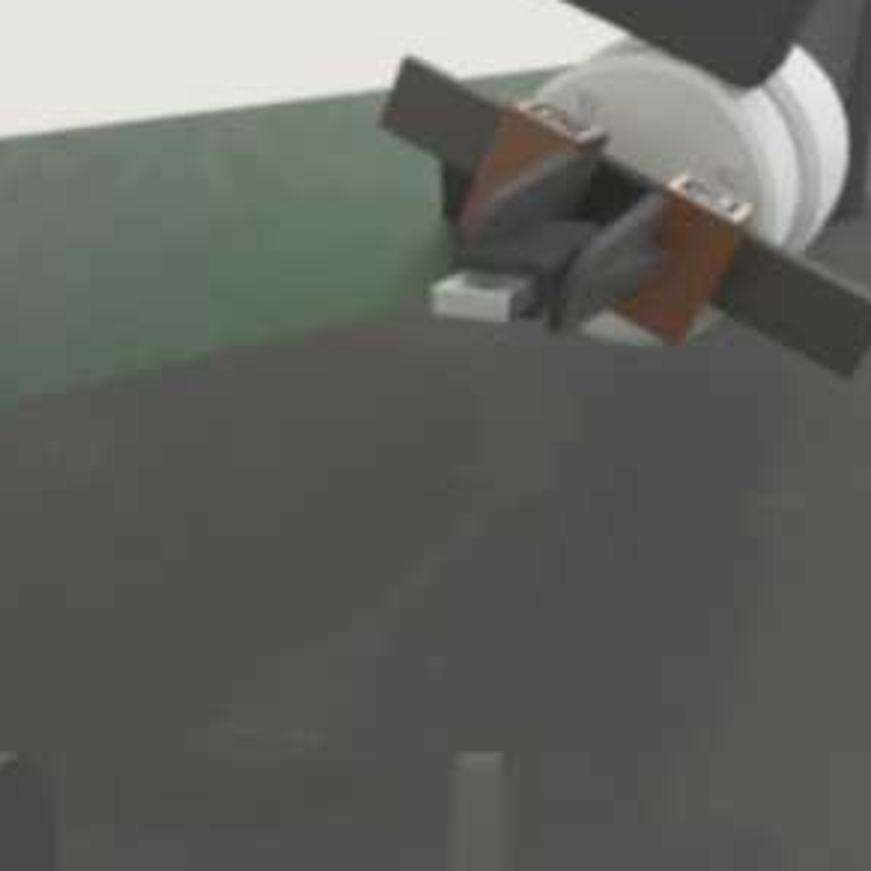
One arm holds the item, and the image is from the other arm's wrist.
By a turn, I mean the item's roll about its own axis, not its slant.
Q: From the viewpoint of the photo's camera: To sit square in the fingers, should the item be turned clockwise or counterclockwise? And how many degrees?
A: 23 degrees clockwise
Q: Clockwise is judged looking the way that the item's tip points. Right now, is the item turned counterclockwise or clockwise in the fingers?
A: Clockwise
